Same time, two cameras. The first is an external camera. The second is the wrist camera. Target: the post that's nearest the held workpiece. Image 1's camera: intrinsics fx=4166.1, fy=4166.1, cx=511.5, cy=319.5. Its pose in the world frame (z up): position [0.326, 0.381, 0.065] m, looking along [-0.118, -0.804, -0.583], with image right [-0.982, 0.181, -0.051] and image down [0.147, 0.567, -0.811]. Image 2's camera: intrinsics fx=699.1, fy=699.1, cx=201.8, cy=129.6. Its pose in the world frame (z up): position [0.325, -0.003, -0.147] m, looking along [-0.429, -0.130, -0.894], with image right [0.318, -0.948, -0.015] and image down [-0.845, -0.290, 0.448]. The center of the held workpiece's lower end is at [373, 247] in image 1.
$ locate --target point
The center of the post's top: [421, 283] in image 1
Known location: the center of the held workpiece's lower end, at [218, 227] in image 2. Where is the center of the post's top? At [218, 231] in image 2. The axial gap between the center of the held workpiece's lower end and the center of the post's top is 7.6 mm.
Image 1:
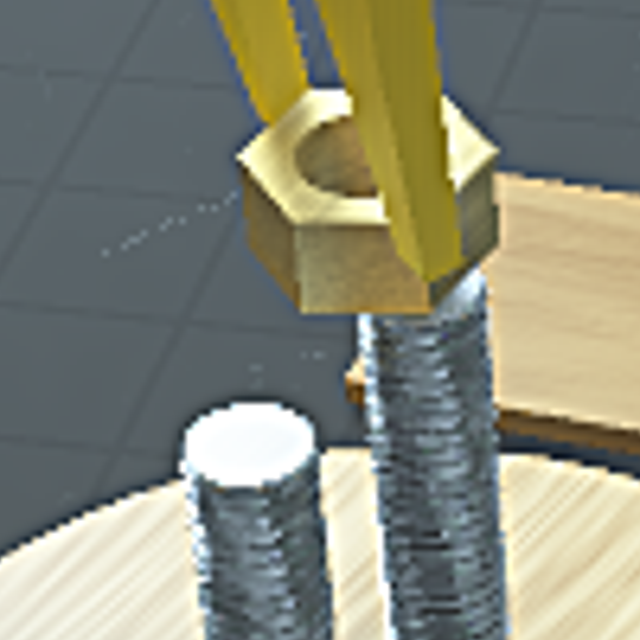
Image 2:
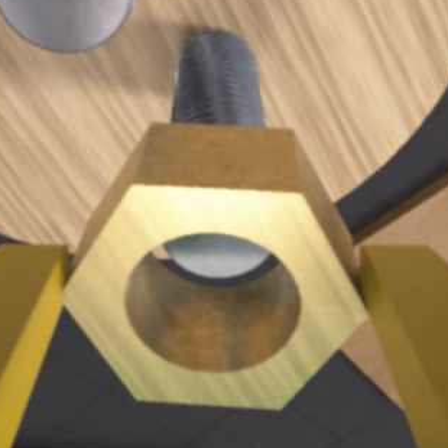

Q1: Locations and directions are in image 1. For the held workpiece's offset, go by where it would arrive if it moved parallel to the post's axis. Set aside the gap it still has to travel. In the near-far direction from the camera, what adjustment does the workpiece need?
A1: Move it farther from the camera.

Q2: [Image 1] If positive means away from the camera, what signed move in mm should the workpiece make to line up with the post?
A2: +2.6 mm

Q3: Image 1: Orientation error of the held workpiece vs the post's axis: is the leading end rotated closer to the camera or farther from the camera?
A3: farther

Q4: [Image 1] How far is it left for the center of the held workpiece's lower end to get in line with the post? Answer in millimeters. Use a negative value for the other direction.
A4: -5.2

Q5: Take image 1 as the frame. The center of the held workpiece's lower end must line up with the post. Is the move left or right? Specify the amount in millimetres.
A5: 5.2 mm right

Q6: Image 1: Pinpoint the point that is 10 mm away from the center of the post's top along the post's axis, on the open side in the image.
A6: [415, 214]

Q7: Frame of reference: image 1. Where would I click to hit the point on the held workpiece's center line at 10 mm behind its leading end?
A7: [368, 178]

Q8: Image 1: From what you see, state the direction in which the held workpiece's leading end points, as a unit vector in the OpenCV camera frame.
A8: [0.05, 0.78, 0.62]

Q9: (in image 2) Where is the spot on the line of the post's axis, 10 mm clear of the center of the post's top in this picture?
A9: [219, 282]

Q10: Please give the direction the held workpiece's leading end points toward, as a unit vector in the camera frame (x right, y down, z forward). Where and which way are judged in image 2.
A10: [0.06, -0.43, 0.90]

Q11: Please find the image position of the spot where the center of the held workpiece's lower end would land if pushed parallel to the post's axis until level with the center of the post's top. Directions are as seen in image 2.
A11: [217, 191]

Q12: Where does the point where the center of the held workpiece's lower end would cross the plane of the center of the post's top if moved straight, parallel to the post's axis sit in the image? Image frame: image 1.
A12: [378, 299]
